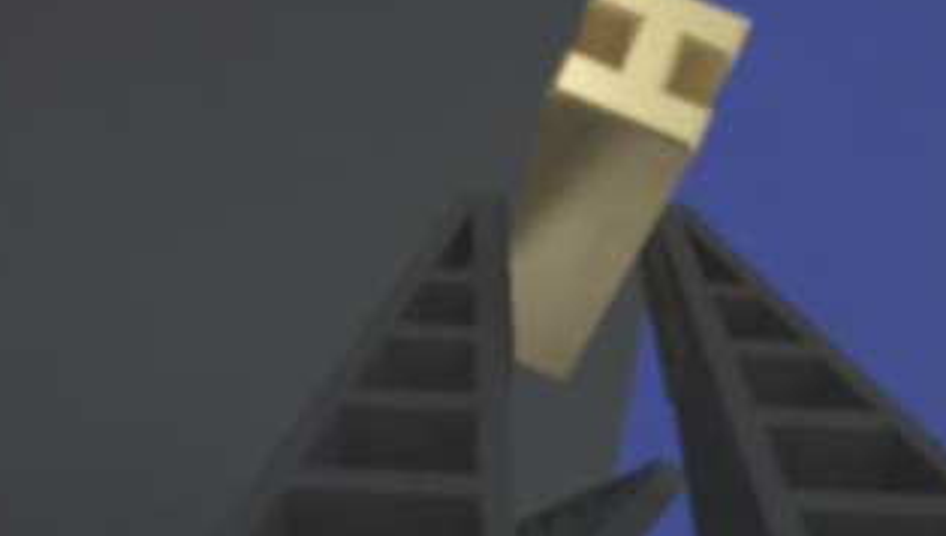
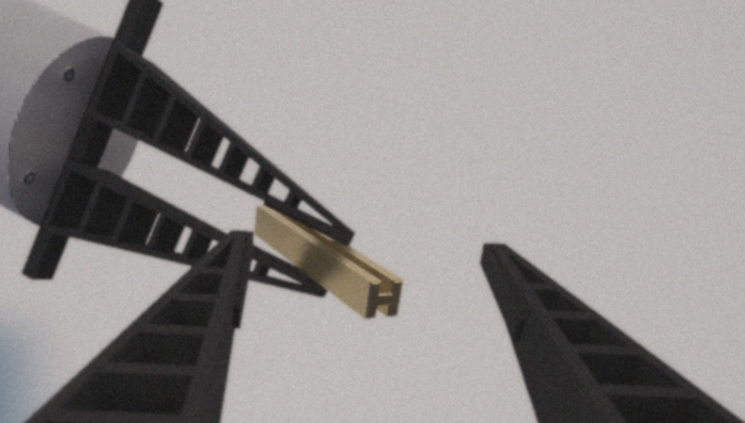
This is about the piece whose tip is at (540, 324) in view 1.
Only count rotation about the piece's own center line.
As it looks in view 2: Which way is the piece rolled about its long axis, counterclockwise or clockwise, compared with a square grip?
Counterclockwise

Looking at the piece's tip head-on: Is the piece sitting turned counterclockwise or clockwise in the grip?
Counterclockwise
